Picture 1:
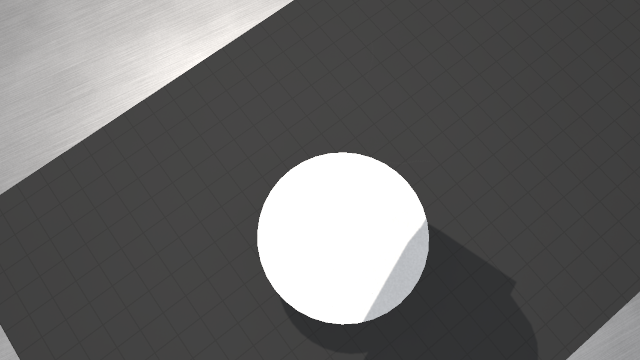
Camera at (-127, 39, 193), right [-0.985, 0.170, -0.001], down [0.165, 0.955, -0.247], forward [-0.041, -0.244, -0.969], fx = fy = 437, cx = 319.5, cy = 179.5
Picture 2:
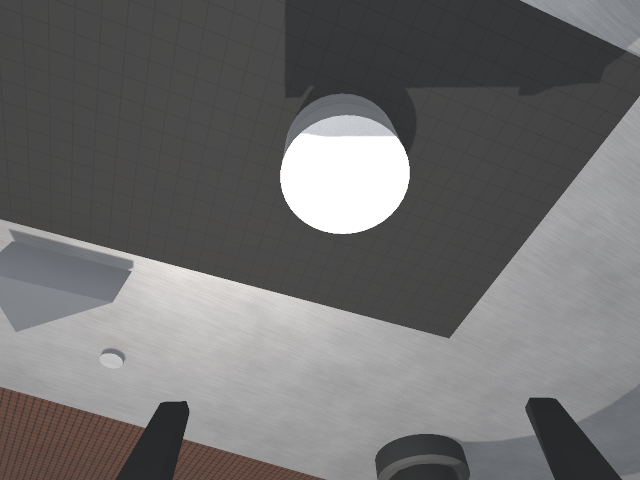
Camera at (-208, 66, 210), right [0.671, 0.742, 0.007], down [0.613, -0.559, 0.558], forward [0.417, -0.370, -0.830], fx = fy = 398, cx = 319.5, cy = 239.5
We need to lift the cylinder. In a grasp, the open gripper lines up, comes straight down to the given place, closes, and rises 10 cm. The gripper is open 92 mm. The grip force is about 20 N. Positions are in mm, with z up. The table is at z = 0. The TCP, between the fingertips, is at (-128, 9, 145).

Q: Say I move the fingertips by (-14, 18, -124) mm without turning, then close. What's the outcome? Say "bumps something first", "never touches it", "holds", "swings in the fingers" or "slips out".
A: holds

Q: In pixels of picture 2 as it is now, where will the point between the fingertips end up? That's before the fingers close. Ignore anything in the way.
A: (346, 154)

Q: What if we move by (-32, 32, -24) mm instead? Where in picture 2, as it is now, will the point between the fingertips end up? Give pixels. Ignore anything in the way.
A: (367, 213)

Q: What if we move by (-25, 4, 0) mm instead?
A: (304, 353)

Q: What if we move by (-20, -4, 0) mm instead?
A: (295, 377)

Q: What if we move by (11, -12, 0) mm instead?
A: (348, 436)

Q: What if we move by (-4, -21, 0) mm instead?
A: (291, 428)

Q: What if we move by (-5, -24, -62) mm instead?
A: (292, 288)
